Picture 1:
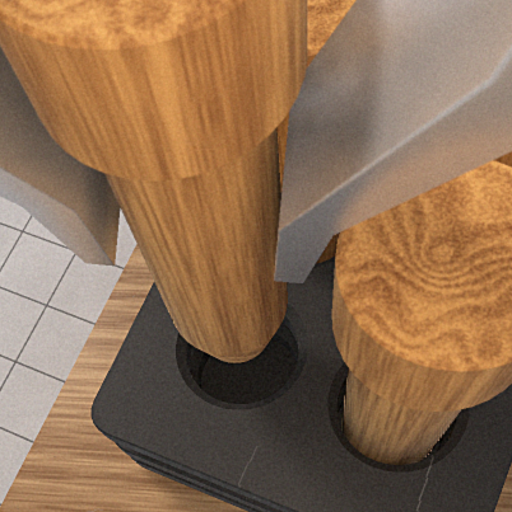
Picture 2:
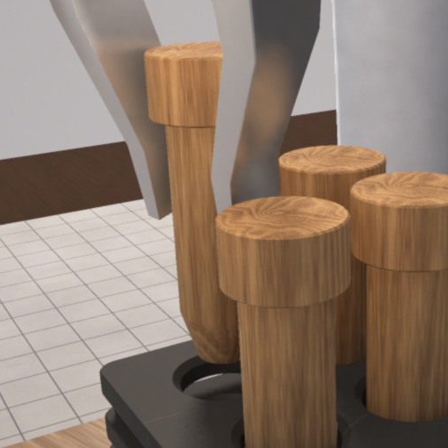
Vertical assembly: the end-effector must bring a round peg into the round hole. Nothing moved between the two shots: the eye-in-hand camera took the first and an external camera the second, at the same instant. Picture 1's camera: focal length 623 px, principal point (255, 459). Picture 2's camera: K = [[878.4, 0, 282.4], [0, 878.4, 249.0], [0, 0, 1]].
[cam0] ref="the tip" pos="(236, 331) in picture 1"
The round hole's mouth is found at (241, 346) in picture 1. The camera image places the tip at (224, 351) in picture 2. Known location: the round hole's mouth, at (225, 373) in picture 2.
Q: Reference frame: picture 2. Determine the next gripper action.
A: It's lined up and straight, so push it straight in.
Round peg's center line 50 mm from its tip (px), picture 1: (194, 166)
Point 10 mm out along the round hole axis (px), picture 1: (235, 326)
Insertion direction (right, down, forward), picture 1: [0.09, 0.24, 0.97]
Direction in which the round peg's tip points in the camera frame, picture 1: [0.08, 0.24, 0.97]
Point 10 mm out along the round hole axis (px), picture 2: (223, 341)
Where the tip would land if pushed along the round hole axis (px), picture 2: (225, 372)
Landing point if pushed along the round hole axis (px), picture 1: (240, 344)
